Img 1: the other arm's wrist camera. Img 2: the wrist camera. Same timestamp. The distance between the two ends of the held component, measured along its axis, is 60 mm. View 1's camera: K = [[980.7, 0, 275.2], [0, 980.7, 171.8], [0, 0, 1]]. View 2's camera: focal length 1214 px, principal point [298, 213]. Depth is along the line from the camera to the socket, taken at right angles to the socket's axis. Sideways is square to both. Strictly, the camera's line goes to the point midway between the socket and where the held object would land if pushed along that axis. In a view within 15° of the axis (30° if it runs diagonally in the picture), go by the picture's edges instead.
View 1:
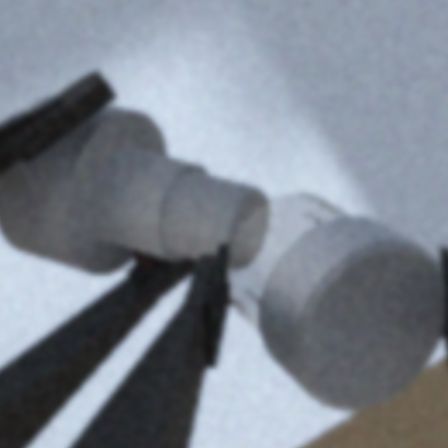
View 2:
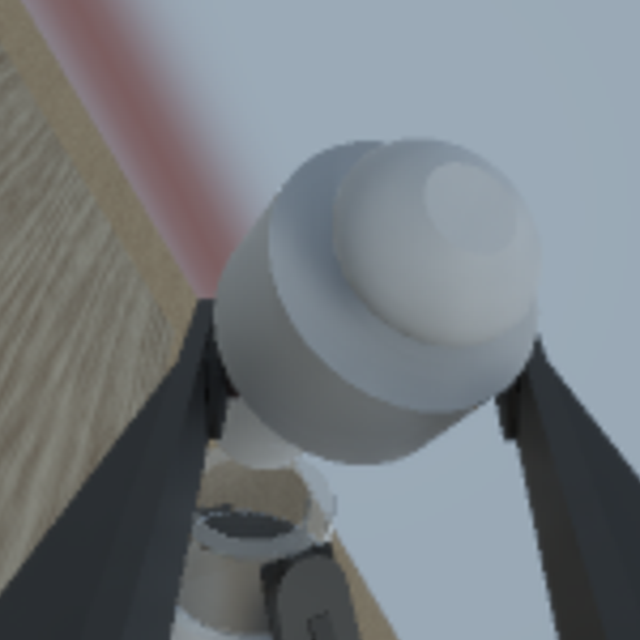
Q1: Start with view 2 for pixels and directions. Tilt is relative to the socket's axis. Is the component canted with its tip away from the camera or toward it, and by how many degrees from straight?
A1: Tip away from the camera, 27.4°

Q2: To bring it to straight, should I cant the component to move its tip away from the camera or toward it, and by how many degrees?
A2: Tip toward the camera, 27.4°

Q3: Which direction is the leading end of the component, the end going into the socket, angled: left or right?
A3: left
